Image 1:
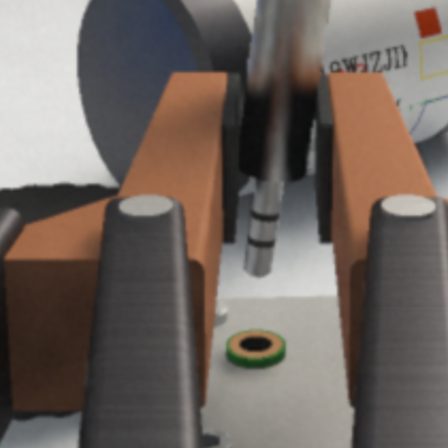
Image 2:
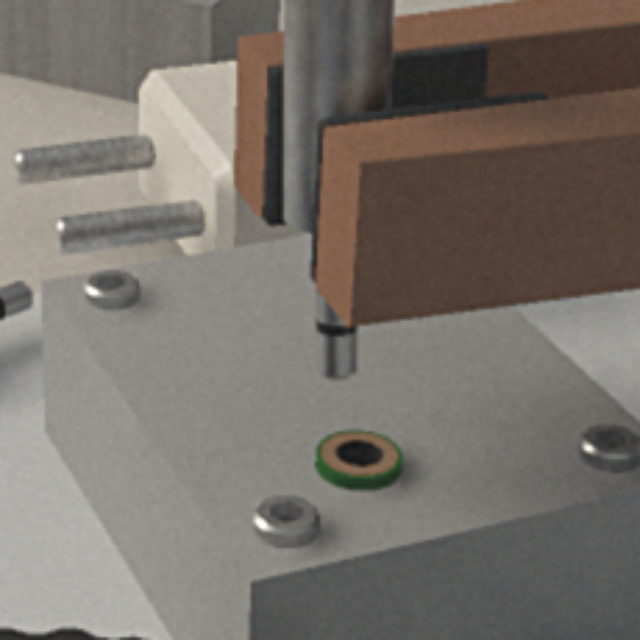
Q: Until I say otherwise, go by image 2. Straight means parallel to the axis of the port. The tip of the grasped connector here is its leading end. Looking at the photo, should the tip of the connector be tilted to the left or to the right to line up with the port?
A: To the left.

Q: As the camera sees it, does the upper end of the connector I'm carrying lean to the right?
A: No

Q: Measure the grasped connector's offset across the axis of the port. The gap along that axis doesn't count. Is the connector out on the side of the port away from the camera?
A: No

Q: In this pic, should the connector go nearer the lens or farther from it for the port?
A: Farther

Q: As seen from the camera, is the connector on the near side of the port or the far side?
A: near

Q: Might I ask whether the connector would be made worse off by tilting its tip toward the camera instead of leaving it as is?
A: Yes

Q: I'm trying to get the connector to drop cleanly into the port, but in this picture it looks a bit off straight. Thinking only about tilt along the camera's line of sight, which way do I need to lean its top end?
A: Toward the camera

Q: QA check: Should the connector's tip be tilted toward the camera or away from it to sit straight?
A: The tip should be tilted 7° away from the camera.

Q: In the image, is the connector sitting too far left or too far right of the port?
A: Left

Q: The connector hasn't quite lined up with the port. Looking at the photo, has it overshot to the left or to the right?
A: It has overshot to the left.

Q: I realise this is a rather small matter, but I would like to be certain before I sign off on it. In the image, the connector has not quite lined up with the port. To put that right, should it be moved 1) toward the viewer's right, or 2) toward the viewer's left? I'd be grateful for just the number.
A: 1
